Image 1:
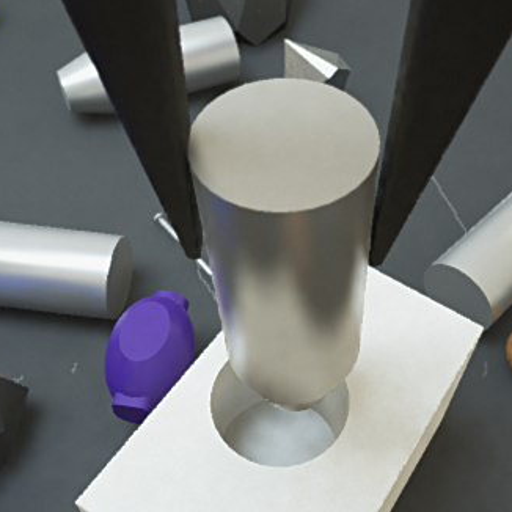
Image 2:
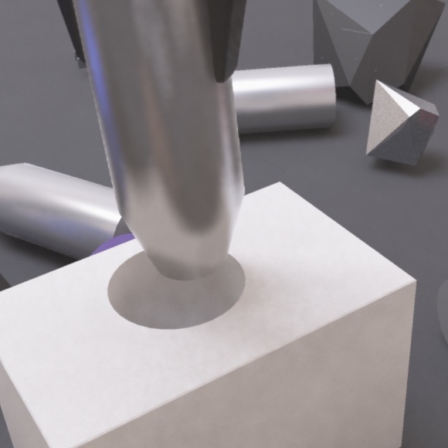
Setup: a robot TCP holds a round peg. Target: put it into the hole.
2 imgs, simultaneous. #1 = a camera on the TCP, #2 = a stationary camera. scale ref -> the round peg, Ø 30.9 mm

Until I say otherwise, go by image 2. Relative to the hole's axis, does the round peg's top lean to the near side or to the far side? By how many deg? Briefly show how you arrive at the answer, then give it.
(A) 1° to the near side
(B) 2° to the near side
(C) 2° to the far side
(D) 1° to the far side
If it were straight, the round peg would be seen about 53° from end-on
It's seen about 55° from end-on
Its top leans 55 - 53 = 2° to the far side, so its lower end points to the near side
So: C
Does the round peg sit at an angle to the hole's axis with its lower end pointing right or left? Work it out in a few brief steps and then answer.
Lower end at [191, 258]
50 mm back along its center line: [160, 74]
If it were straight, that would be at [171, 76]
The difference has a component of 10.0 px left
At about 4.56 px/mm, that's 10.0 / 4.56 = 2.2 mm
Its top leans asin(2.2 / 50) = 3° that way, so its lower end points right
So: right
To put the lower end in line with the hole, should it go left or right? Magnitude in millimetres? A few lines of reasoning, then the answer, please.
Lower end at [191, 258], hole at [176, 282]
Gap along the axis ≈ 7.0 mm
Pushed straight in, it lands at [193, 280]
Its miss has a component of 17.2 px right
Scale that way ≈ 3.87 px/mm
Offset = 17.2 / 3.87 = 4.4 mm
So: 4.4 mm left
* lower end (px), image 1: [295, 377]
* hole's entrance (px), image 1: [280, 398]
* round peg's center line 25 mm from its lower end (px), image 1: [292, 324]
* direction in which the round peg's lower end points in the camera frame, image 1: [0.01, 0.62, 0.79]
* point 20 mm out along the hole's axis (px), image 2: [168, 218]
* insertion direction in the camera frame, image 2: [0.07, 0.82, 0.57]
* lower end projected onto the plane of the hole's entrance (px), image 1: [294, 390]
